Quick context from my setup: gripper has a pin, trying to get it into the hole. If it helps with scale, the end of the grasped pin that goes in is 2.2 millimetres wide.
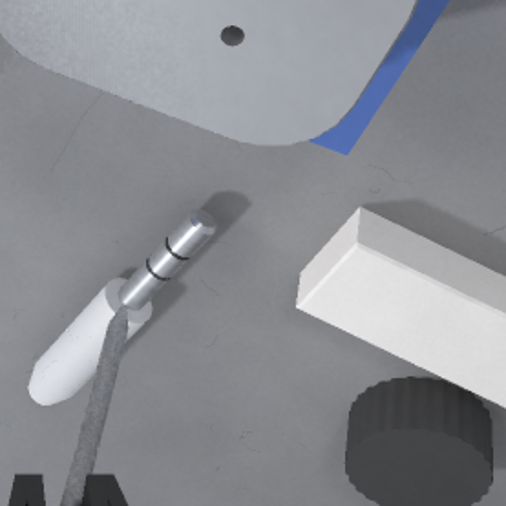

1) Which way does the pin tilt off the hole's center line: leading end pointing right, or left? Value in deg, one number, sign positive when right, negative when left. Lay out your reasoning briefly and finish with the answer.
Leading end at (123, 304)
20 mm back along its center line: (86, 447)
If it were straight, that would be at (85, 445)
The difference has a component of 2.5 px right
At about 10.25 px/mm, that's 2.5 / 10.25 = 0.2 mm
Its back end leans asin(0.2 / 20) = 1° that way, so its leading end points left
So: -1
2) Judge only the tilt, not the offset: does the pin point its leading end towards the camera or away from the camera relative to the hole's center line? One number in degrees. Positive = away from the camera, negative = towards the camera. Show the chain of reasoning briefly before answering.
If it were straight, the pin would be seen about 46° from end-on
It's seen about 47° from end-on
Its back end leans 47 - 46 = 1° away from the camera, so its leading end points towards the camera
So: -1
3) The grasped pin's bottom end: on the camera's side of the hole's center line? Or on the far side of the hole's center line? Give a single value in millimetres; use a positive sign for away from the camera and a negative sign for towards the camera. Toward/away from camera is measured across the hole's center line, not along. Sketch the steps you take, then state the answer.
Leading end at (123, 304), hole at (232, 36)
Gap along the axis ≈ 44.9 mm
Pushed straight in, it lands at (187, 75)
Its miss has a component of 48.4 px away from the camera
Scale that way ≈ 6.44 px/mm
Offset = 48.4 / 6.44 = 7.5 mm
So: 7.5
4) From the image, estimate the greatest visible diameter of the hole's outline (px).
24
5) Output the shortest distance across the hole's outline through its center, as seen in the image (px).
20
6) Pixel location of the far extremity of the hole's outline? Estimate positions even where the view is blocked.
(229, 45)
